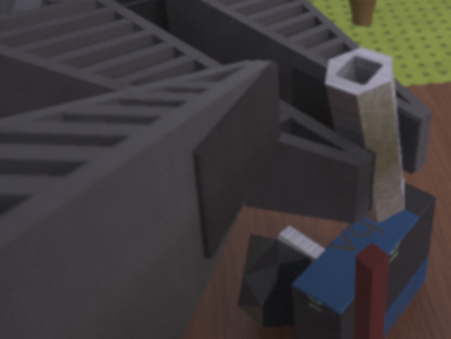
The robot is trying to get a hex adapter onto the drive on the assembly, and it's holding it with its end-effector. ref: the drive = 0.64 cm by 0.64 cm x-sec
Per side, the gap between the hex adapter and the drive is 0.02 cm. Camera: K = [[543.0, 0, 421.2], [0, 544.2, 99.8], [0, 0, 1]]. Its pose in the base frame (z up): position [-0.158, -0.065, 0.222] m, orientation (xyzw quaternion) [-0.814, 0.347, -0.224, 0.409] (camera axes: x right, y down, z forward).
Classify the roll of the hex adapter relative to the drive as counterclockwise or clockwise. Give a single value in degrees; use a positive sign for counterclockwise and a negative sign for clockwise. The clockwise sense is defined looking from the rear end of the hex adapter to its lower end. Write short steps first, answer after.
Across its lower end, its midline runs from (355, 189) to (402, 209)
Matched to the drive, that would run from (359, 185) to (398, 213)
So it's rolled about 13° counterclockwise
Answer: +13
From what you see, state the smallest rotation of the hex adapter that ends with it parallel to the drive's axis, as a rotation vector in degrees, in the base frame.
[0, 11, 0]
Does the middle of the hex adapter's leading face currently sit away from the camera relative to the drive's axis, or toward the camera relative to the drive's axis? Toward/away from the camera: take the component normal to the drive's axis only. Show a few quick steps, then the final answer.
Lower end at (378, 199), drive at (372, 256)
Gap along the axis ≈ 18.9 mm
Pushed straight on, it lands at (376, 252)
Its miss has a component of 3.5 px away from the camera
Scale that way ≈ 3.18 px/mm
Offset = 3.5 / 3.18 = 1.1 mm
Answer: Away
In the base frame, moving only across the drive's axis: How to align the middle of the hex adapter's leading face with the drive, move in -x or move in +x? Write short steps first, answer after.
Move right ≈ -1.0 mm, along [0.69, -0.73, 0.00]
Move away from the camera ≈ -1.1 mm, along [0.73, 0.69, 0.00]
x: -1.0 × 0.69 + -1.1 × 0.73 = -1.5 mm
Answer: -x
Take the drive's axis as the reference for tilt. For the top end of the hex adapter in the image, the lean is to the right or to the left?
left
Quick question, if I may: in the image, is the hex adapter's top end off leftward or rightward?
It is off 7° leftward.
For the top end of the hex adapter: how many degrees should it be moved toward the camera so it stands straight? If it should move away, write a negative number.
-8°
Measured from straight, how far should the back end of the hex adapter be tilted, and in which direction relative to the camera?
8°, away from the camera
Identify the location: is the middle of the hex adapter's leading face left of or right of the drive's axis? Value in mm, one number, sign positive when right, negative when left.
+1.0
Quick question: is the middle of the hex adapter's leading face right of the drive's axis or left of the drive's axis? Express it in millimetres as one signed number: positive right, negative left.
+1.0
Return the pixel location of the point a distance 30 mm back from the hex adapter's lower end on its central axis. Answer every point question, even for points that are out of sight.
(364, 105)
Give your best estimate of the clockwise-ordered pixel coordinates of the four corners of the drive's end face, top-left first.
(354, 256), (372, 242), (390, 256), (372, 270)
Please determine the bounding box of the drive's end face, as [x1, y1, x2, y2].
[354, 242, 390, 270]
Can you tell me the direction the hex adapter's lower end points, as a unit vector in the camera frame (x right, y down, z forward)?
[0.04, 0.73, 0.68]
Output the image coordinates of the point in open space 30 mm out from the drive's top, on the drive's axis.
(376, 166)
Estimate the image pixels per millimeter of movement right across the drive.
4.0
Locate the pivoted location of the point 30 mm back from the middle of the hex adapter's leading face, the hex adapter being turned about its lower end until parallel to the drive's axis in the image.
(384, 92)
